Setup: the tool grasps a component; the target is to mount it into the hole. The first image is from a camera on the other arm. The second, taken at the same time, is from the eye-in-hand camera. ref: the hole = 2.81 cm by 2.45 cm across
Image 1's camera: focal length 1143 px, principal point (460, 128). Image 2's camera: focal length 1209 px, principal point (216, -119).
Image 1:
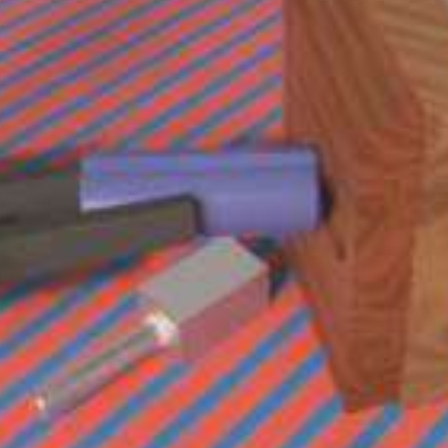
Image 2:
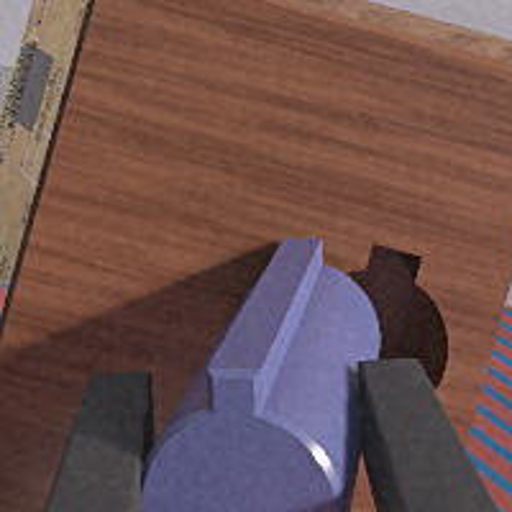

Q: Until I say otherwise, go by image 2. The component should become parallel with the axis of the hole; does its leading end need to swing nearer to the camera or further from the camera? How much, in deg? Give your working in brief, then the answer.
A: Leading end at (308, 333)
50 mm back along its center line: (259, 462)
If it were straight, that would be at (342, 494)
The difference has a component of 48.7 px nearer to the camera
At about 8.77 px/mm, that's 48.7 / 8.77 = 5.6 mm
Its back end leans asin(5.6 / 50) = 6° that way, so its leading end points further from the camera
So: nearer, 6 degrees
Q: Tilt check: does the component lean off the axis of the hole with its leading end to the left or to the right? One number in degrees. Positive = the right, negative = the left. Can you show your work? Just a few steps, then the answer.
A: Leading end at (308, 333)
50 mm back along its center line: (259, 462)
If it were straight, that would be at (342, 494)
The difference has a component of 72.0 px to the left
At about 8.75 px/mm, that's 72.0 / 8.75 = 8.2 mm
Its back end leans asin(8.2 / 50) = 9° that way, so its leading end points to the right
So: 9
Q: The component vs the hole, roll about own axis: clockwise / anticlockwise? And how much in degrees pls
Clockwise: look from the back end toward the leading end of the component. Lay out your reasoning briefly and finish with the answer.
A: Across its leading end, its midline runs from (242, 332) to (374, 334)
Matched to the hole, that would run from (245, 311) to (372, 355)
So it's rolled about 18° anticlockwise
So: anticlockwise, 18 degrees
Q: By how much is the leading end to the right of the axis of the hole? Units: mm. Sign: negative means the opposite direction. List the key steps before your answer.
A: Leading end at (308, 333), hole at (370, 347)
Gap along the axis ≈ 2.2 mm
Pushed straight in, it lands at (307, 328)
Its miss has a component of 56.3 px to the left
Scale that way ≈ 6.36 px/mm
Offset = 56.3 / 6.36 = 8.9 mm
So: -8.9
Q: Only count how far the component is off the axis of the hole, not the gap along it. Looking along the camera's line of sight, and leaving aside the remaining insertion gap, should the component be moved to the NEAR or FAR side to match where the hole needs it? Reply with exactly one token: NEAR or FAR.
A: FAR
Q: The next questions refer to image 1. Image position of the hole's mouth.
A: (333, 218)
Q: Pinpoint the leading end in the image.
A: (316, 195)
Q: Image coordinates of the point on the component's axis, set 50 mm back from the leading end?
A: (137, 201)
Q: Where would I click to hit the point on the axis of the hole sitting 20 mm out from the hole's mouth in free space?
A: (264, 231)
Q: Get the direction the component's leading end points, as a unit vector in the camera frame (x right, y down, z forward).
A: [0.98, -0.03, 0.20]
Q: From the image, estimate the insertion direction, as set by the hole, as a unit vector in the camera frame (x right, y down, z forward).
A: [0.93, -0.16, 0.34]
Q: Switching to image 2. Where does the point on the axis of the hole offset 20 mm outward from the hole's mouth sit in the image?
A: (389, 401)
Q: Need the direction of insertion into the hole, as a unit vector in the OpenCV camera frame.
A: [0.00, 0.01, 1.00]
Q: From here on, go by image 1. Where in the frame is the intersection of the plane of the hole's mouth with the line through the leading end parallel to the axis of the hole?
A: (323, 193)
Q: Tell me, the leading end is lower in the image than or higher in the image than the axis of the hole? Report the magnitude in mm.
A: higher, 7.5 mm
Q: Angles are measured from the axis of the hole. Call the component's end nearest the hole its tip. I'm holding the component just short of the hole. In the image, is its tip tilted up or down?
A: Down
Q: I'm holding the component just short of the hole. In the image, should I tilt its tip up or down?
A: Up
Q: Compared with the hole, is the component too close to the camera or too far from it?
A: Too far
